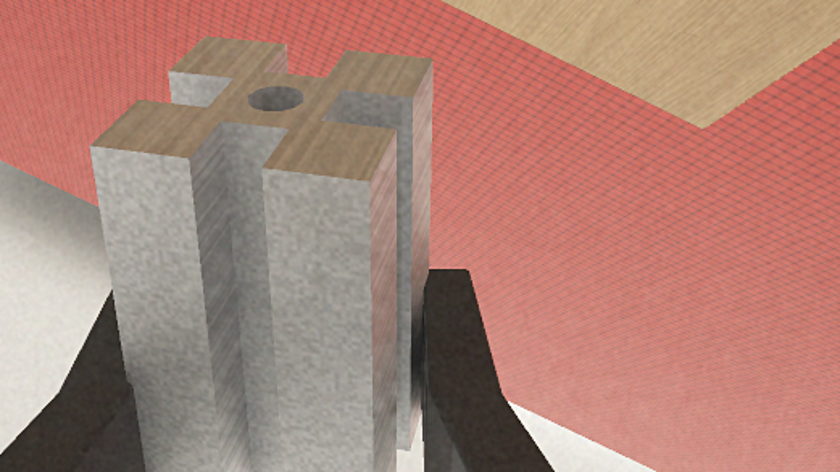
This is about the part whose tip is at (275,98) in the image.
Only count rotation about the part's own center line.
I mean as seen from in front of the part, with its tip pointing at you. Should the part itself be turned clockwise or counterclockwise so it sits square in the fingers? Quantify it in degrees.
counterclockwise, 14 deg
